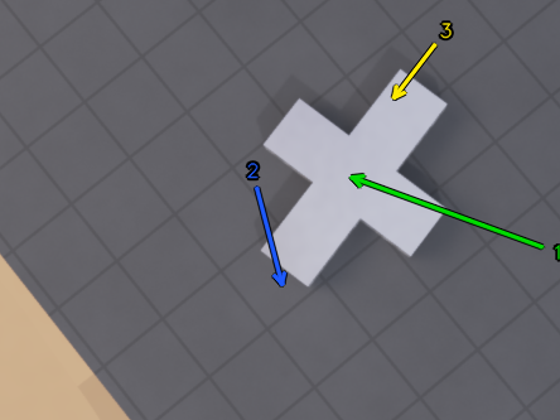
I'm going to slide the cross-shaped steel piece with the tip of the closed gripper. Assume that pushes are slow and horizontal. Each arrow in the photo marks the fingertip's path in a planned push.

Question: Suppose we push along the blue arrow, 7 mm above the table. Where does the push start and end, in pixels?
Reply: From (256, 188) to (282, 284)

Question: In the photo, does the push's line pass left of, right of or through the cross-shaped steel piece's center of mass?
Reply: Left of it

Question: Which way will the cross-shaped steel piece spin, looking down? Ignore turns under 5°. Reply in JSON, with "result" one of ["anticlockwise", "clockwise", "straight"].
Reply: {"result": "anticlockwise"}
